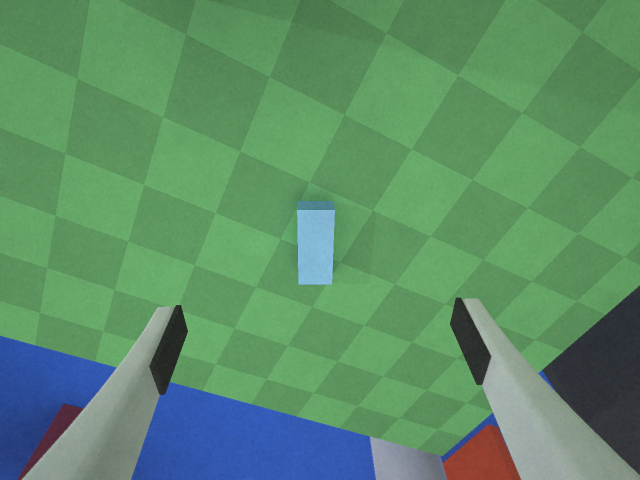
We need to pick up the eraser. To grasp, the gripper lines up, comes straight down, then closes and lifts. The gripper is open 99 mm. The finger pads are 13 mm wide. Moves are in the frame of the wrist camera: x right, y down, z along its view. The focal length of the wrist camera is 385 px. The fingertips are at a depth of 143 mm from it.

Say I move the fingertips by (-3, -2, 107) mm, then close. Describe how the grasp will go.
It's held firmly, and lifts cleanly.
